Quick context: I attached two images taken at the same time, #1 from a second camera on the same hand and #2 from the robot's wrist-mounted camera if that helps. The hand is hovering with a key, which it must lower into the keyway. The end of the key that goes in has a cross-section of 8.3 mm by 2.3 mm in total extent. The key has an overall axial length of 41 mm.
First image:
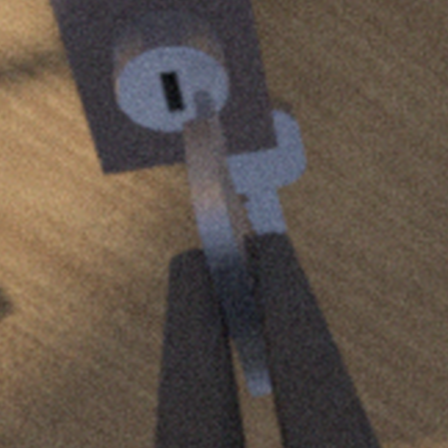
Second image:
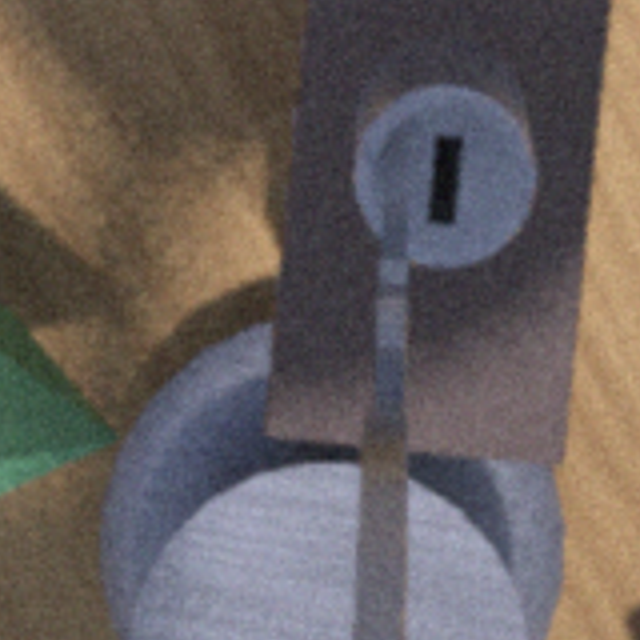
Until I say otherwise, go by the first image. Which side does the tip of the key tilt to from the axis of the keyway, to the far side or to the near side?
far side

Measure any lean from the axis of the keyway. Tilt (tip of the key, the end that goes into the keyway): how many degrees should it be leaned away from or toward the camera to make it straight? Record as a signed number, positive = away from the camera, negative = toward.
-21.6°

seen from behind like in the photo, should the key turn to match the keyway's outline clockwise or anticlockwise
clockwise

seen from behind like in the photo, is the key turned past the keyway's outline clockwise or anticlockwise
anticlockwise
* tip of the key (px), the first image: [206, 106]
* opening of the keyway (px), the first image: [172, 91]
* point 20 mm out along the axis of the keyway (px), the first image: [188, 217]
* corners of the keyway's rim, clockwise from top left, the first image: [158, 72], [176, 69], [186, 110], [168, 113]
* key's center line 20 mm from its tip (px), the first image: [220, 189]
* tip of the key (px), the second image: [396, 204]
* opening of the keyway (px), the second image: [445, 179]
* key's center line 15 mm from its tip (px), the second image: [389, 406]
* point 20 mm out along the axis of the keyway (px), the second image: [460, 375]
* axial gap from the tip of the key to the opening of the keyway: 3.6 mm
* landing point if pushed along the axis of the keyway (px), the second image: [395, 174]
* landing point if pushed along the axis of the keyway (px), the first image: [203, 86]

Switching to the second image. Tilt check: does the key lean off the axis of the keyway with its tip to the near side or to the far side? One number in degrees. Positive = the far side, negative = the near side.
-21.2
